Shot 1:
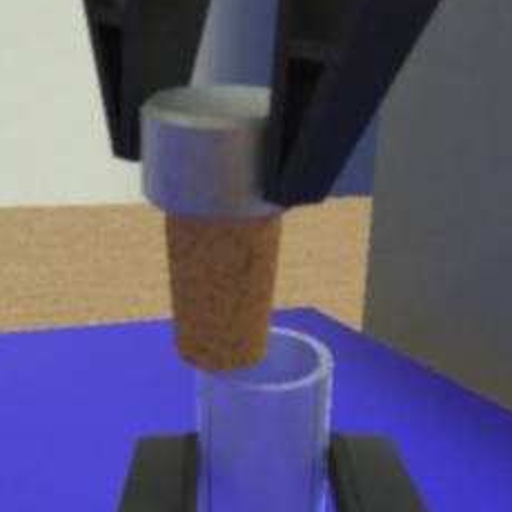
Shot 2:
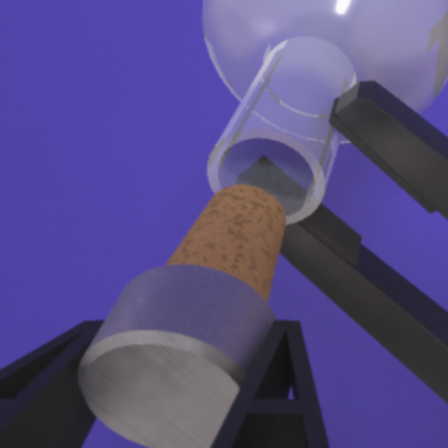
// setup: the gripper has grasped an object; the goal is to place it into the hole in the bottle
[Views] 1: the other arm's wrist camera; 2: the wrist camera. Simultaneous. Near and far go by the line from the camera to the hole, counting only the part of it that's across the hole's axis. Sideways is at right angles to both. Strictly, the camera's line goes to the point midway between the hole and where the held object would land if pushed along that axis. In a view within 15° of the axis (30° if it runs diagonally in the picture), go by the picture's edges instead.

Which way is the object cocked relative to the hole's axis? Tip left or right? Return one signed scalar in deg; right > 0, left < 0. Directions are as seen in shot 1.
0
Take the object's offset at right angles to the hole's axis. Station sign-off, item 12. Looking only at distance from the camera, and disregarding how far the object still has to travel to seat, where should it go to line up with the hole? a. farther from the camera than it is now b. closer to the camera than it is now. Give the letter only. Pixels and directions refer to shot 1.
a
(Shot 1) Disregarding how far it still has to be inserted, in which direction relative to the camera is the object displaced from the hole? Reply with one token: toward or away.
toward
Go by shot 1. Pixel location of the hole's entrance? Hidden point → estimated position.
(264, 356)
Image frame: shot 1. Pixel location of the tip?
(221, 349)
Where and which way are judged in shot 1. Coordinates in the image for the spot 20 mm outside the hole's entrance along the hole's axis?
(269, 215)
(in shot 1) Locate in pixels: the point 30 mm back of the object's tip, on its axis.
(224, 126)
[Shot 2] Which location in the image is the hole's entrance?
(266, 179)
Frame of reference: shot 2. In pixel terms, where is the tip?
(247, 216)
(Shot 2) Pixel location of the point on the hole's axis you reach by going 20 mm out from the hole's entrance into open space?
(226, 270)
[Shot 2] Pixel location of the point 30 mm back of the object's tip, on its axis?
(175, 377)
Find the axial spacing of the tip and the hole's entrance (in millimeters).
2 mm
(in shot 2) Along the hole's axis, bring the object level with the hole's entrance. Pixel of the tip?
(251, 207)
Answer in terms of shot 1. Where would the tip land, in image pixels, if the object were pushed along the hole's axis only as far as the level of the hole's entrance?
(220, 364)
